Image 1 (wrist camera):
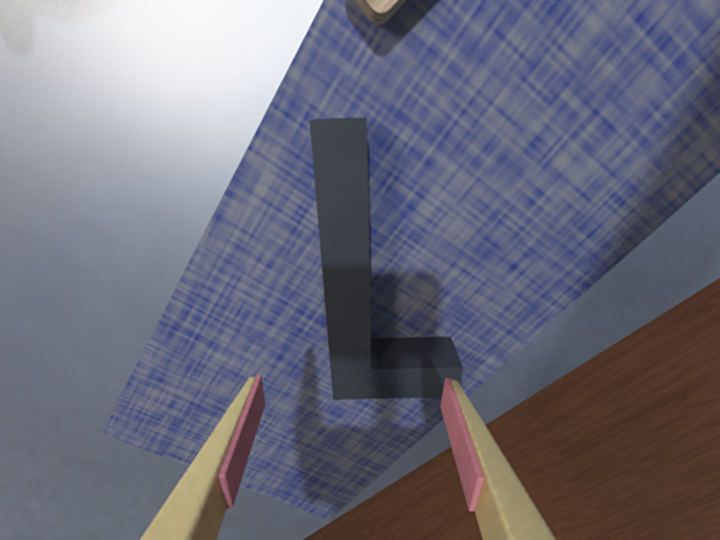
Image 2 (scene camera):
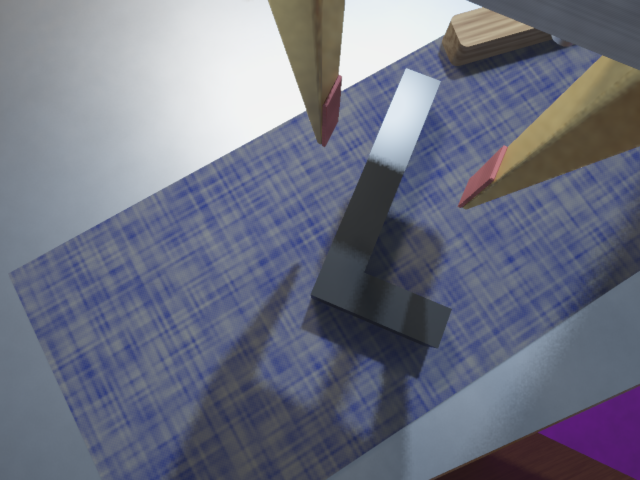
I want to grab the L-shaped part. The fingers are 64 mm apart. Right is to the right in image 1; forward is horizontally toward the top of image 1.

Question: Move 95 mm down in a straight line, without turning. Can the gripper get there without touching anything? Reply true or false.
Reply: false
